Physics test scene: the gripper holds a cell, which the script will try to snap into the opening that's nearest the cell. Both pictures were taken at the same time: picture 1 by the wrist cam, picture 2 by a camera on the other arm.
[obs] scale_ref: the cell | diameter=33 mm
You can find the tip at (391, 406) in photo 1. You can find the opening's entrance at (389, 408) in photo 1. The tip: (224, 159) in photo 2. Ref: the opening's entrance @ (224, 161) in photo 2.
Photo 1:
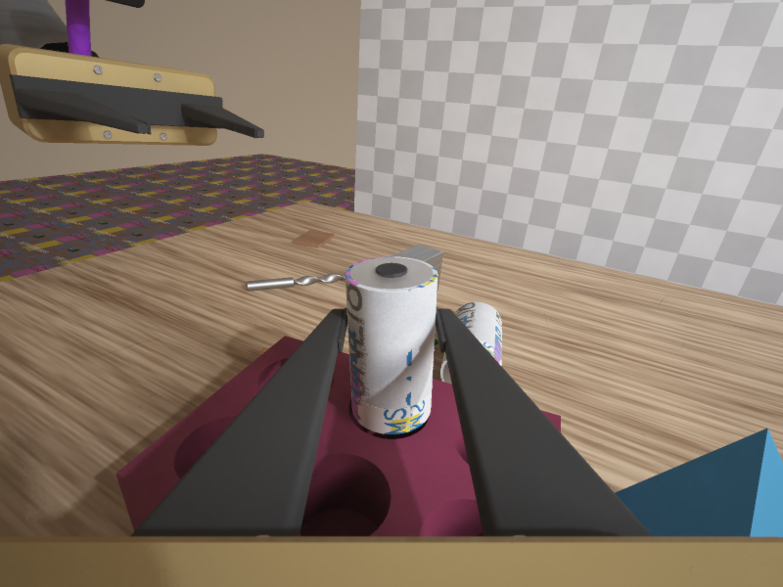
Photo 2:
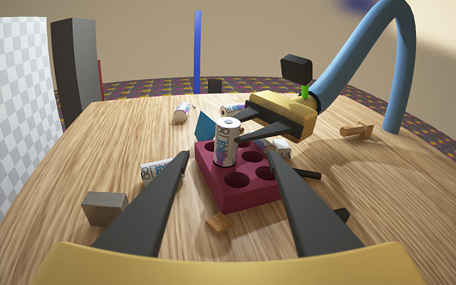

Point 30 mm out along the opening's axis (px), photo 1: (394, 349)
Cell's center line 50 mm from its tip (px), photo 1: (391, 299)
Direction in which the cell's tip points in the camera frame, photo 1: [0.00, 0.91, 0.42]
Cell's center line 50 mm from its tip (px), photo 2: (227, 129)
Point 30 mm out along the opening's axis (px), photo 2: (225, 143)
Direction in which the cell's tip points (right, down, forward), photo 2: [-0.09, 0.85, 0.52]
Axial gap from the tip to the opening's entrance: 2.1 mm
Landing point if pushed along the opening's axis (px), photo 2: (224, 160)
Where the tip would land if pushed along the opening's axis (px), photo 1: (391, 410)
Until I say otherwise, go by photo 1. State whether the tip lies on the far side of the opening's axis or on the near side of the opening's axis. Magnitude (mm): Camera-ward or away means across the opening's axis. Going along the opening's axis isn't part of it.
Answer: Near side, 0.9 mm
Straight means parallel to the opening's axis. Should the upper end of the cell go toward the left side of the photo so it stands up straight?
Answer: No
